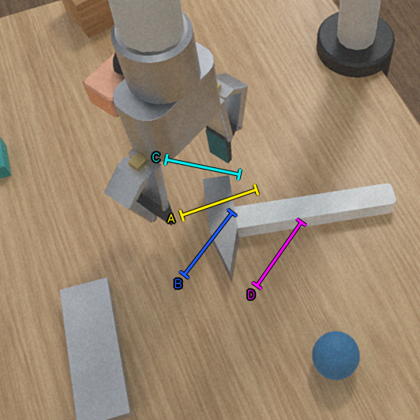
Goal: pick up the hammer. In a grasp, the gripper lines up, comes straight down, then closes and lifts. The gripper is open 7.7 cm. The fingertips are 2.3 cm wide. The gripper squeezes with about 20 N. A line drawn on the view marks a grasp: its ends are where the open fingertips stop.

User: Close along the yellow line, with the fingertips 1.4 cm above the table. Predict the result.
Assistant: It's held firmly, and lifts cleanly.
